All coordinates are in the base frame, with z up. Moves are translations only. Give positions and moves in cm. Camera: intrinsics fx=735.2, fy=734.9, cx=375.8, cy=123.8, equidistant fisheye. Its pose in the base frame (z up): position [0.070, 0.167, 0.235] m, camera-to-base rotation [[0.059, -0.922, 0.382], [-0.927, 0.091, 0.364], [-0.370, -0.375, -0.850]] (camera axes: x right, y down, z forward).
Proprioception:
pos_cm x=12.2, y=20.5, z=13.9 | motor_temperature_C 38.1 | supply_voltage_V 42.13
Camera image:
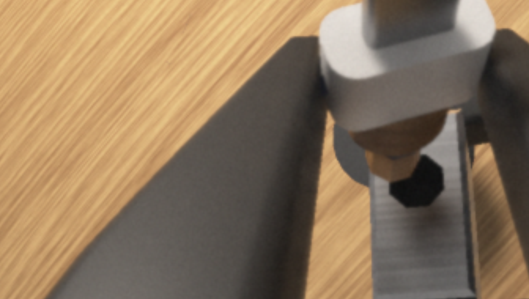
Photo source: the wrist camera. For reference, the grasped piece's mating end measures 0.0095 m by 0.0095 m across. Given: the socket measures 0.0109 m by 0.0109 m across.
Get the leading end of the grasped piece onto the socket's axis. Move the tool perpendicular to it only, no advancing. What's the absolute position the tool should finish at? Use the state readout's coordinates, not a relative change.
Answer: x=12.0, y=20.1, z=13.8
